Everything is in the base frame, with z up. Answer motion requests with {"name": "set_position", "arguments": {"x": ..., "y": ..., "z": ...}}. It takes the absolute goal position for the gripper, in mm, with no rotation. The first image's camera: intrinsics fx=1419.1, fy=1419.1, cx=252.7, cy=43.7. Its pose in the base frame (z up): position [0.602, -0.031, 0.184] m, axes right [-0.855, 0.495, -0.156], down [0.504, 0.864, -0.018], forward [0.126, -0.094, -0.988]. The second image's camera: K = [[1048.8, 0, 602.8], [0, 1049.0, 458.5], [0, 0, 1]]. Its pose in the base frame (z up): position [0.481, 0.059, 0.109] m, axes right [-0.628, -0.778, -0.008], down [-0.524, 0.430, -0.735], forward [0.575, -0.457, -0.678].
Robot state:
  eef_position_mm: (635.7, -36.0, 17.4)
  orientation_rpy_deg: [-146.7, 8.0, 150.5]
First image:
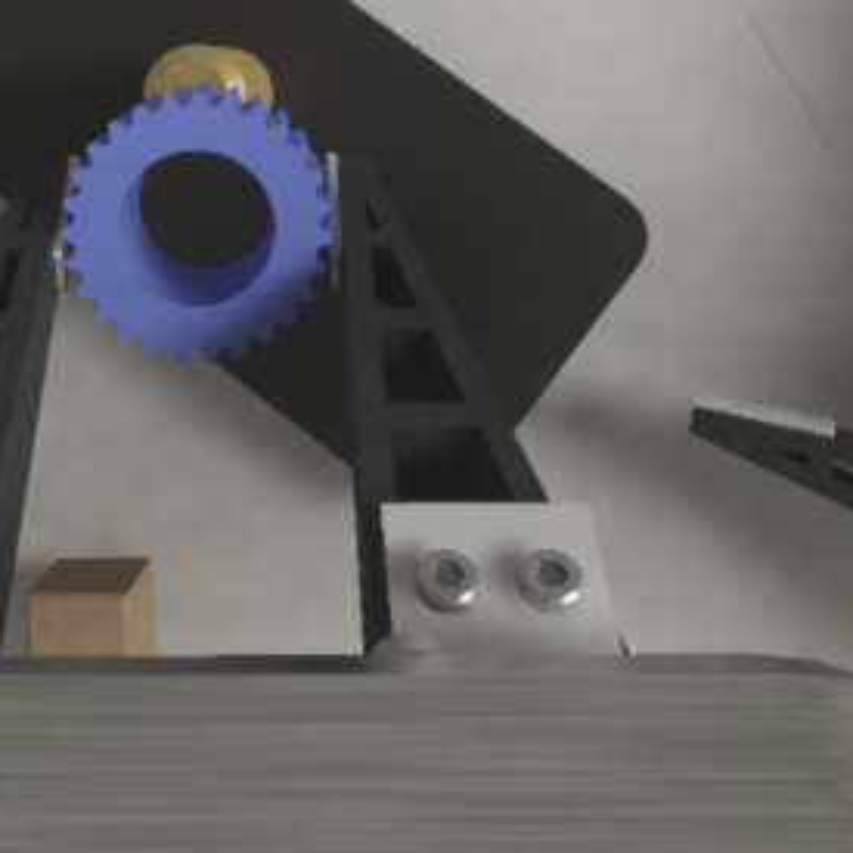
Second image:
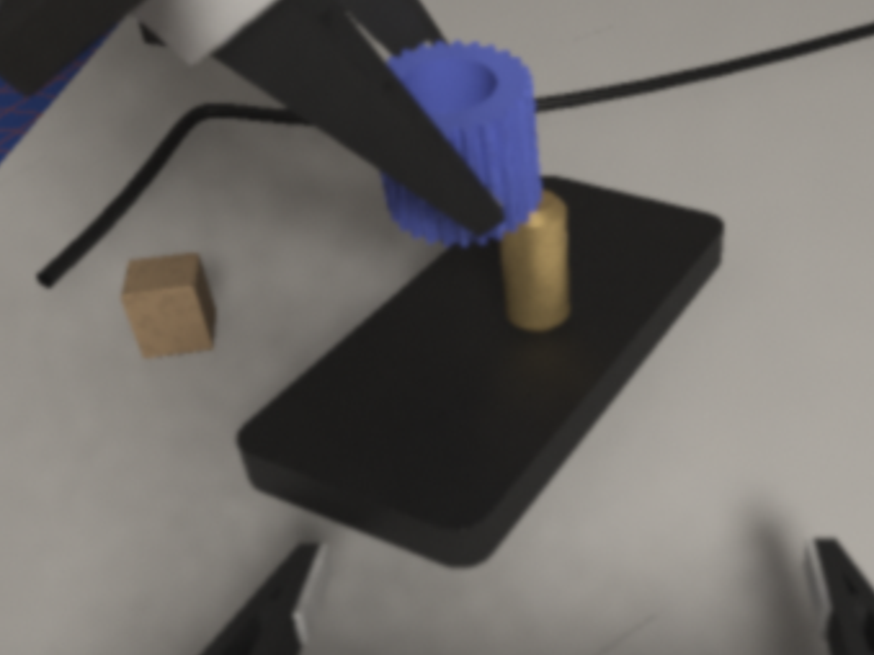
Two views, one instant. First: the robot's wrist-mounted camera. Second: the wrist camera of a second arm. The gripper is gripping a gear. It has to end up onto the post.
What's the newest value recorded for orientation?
[-146.7, 8.0, 150.5]
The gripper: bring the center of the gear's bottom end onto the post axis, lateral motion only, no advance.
{"name": "set_position", "arguments": {"x": 631.7, "y": -48.4, "z": 17.4}}
